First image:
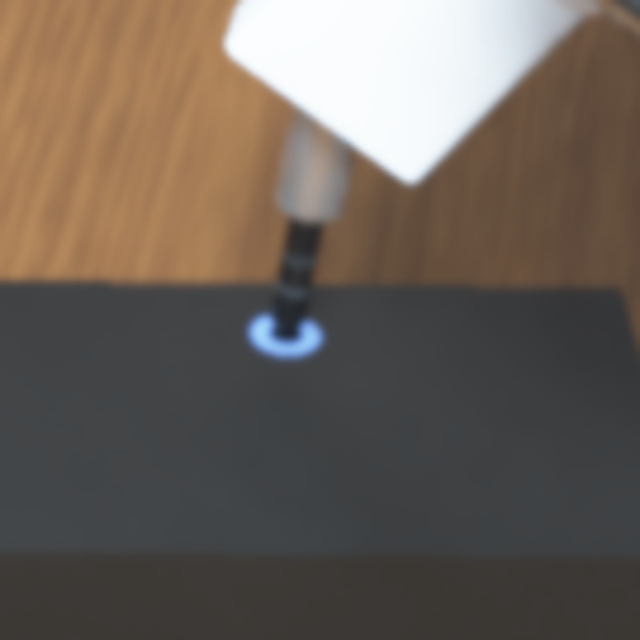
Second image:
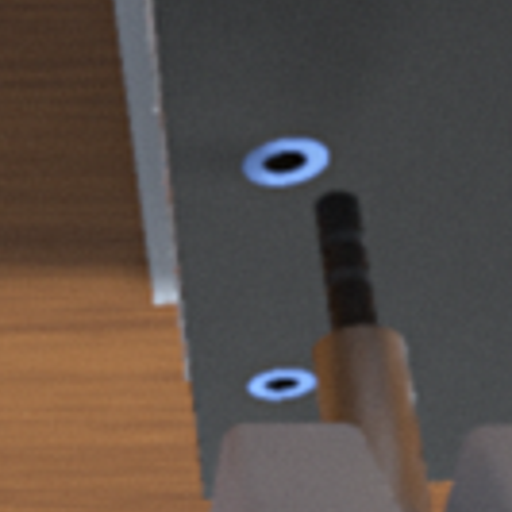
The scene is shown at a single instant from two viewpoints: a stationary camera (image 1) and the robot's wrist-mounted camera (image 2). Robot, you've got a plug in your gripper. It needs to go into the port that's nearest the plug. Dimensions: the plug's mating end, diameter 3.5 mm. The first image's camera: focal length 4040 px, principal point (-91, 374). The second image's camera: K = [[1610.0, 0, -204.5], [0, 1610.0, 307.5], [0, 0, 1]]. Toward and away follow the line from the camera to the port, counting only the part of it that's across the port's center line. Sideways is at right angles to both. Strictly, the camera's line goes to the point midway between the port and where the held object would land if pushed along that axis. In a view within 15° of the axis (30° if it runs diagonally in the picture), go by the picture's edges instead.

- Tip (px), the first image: (286, 323)
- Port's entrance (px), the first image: (285, 334)
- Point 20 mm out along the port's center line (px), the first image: (304, 164)
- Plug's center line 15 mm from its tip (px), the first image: (311, 194)
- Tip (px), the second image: (335, 198)
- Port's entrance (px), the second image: (285, 161)
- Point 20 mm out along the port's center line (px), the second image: (318, 382)
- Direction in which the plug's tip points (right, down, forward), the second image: [0.05, -0.85, 0.52]
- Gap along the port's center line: 4 mm
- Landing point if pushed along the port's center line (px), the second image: (328, 160)
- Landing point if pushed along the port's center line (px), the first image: (283, 354)
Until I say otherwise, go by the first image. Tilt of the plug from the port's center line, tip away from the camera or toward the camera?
Toward
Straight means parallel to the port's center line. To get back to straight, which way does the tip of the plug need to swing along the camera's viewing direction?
Away from the camera
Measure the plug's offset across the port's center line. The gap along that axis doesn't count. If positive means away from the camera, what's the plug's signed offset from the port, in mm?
-4 mm
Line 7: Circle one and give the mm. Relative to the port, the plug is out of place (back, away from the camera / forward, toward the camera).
Forward, toward the camera, 4 mm
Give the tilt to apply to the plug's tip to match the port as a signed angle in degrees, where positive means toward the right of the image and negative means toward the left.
+4°
